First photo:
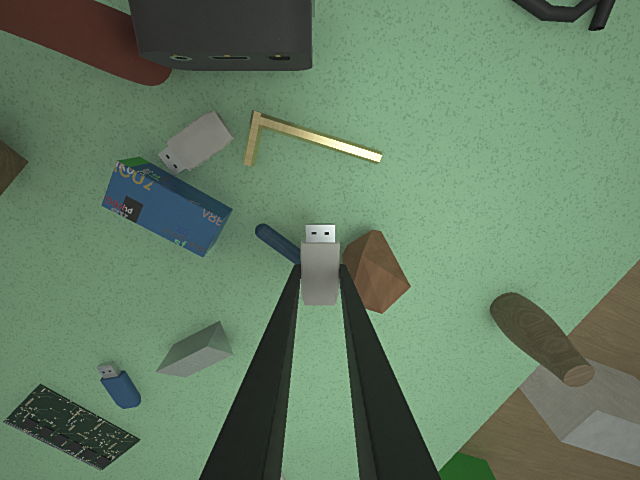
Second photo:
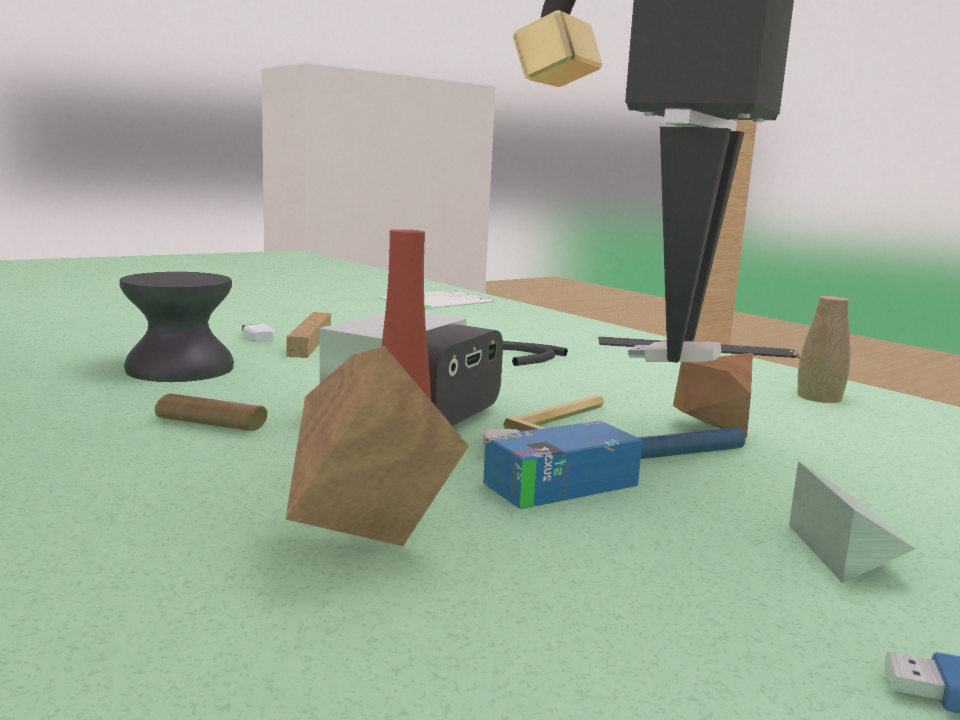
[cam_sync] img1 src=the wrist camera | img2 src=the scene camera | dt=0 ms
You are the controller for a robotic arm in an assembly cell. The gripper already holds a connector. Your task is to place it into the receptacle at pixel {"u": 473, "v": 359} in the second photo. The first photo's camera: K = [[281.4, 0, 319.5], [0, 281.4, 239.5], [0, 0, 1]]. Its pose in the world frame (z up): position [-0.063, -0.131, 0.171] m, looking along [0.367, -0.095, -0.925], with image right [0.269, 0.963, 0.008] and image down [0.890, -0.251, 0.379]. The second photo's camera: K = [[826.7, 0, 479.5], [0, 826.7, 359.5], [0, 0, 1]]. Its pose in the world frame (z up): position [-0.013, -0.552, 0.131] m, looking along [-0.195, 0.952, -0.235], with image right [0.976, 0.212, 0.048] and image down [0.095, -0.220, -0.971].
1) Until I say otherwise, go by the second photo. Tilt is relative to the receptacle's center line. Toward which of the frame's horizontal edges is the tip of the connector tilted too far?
Toward the bottom edge
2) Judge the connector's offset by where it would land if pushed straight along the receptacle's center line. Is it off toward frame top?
Yes
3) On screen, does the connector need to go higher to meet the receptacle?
No
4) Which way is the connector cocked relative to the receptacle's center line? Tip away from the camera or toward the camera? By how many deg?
away, 2.7 degrees
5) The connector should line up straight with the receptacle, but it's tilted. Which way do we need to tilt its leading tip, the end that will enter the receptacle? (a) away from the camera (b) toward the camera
b
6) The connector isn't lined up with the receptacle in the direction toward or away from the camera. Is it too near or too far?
Too far
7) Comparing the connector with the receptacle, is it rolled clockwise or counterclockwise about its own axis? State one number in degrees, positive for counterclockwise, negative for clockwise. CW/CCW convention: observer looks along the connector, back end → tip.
0.4
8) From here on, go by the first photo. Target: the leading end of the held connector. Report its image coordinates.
x=320, y=223
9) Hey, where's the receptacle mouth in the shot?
x=230, y=58
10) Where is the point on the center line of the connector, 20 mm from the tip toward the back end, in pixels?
x=320, y=263
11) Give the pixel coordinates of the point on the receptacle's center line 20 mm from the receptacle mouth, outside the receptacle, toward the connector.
x=235, y=111
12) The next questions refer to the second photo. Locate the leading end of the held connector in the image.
x=632, y=351
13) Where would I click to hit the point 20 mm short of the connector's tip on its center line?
x=672, y=351
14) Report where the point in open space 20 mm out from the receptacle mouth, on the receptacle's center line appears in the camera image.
x=509, y=365
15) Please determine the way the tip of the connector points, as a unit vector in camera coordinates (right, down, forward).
[-0.88, 0.00, 0.48]
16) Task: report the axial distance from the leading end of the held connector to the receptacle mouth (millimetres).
69.8 mm
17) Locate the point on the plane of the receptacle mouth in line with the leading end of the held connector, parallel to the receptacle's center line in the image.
x=506, y=332
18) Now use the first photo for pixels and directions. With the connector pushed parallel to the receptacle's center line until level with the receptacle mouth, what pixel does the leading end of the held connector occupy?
x=320, y=54
